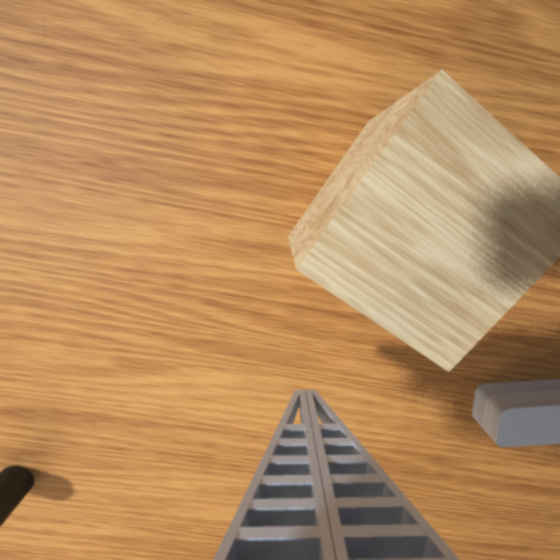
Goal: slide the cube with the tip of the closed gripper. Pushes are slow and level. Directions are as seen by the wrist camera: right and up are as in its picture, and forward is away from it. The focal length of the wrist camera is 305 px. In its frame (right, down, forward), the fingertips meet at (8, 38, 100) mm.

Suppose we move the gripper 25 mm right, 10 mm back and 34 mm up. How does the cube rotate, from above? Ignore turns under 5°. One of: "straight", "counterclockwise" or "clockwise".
straight
